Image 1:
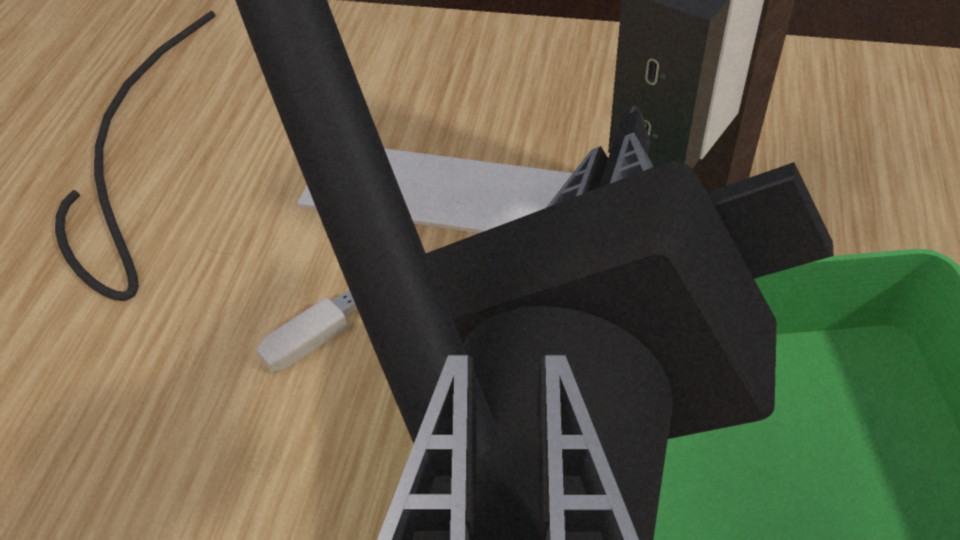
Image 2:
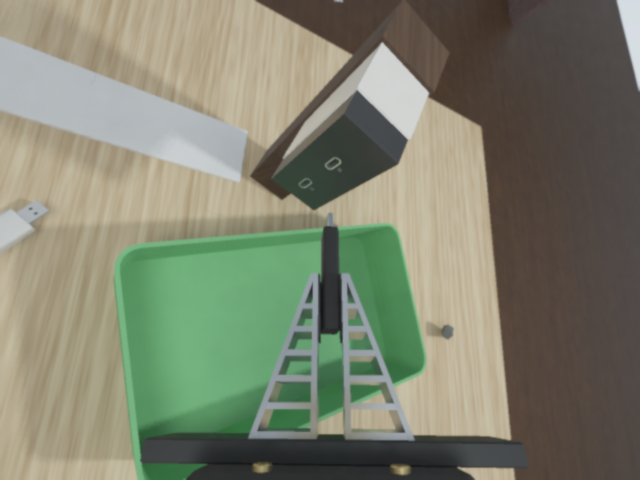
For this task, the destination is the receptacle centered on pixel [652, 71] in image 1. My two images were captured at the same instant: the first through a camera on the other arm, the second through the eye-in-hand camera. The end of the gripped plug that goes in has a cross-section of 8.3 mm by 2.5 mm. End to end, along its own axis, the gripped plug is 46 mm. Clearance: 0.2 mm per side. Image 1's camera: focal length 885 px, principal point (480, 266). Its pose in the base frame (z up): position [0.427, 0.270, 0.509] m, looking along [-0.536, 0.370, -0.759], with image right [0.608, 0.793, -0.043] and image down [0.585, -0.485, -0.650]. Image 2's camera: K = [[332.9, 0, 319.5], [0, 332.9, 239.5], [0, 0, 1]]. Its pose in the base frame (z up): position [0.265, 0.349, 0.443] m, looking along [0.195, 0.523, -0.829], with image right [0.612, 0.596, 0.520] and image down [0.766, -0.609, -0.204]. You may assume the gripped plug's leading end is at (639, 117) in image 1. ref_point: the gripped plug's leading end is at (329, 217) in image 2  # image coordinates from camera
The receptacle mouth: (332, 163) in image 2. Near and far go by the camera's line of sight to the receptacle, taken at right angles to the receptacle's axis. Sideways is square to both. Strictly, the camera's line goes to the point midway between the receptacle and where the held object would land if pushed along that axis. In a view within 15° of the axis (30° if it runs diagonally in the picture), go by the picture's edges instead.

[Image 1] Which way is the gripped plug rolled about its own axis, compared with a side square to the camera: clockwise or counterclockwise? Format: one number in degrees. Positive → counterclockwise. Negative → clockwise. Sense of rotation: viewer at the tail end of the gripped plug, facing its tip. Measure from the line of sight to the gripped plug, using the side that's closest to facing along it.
34

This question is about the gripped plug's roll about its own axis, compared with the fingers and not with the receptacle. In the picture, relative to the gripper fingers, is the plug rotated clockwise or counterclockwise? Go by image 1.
It's rotated clockwise.

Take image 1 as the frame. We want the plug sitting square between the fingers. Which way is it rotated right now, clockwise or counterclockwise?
Right now it's rotated clockwise, by 6°.

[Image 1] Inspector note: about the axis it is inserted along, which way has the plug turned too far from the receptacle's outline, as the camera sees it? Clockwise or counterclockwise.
counterclockwise

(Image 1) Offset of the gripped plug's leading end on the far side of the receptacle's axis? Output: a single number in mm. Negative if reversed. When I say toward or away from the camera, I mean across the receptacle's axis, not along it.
-6

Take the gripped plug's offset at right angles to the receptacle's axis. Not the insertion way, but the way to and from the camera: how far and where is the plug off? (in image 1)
6 mm too close to the camera

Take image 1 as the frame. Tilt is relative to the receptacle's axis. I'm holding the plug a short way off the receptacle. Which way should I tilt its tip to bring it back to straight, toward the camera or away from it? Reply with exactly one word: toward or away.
toward

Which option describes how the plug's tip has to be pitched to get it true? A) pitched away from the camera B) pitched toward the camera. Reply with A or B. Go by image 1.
B

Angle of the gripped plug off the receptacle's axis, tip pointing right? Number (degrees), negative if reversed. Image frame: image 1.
-12

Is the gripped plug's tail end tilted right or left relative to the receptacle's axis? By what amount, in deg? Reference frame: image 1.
Right, 12°

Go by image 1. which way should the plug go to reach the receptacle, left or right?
left

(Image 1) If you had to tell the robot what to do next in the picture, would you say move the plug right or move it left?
I'd say move it left.
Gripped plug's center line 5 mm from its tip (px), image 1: (636, 125)
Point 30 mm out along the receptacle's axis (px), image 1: (605, 123)
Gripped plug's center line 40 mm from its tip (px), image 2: (330, 315)
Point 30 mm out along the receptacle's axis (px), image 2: (305, 216)
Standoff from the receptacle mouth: 25 mm
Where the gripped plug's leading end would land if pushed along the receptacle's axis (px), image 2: (350, 173)
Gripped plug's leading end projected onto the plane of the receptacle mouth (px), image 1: (677, 73)

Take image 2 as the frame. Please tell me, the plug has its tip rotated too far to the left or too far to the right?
Too far to the left.

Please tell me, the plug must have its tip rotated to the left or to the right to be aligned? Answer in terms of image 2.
To the right.

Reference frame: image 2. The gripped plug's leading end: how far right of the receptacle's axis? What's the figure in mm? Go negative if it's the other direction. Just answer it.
9

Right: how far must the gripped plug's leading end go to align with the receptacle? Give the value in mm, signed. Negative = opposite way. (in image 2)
-9
